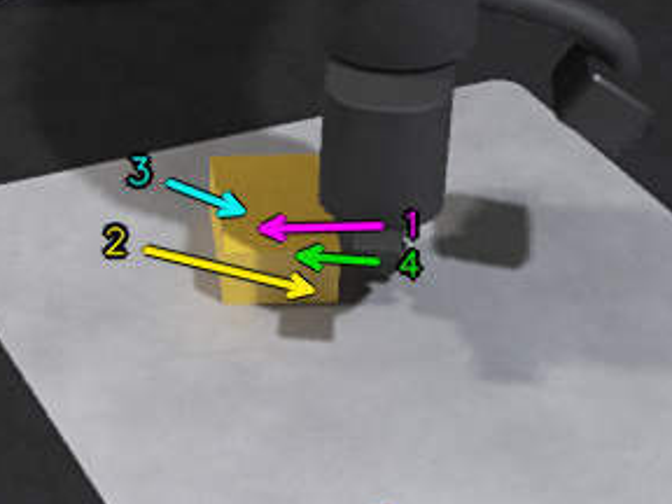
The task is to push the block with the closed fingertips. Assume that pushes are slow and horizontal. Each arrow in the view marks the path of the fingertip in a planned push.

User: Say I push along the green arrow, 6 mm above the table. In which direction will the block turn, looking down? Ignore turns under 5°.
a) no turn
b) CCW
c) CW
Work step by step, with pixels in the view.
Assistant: The push goes from (376, 261) to (300, 256).
In the view, it goes mostly left.
The center of mass is at (272, 226). Projected to the push's height, it's at (271, 239).
The push's line passes below the center of mass.
Pushing left, below the center of mass, turns it clockwise.
Answer: c
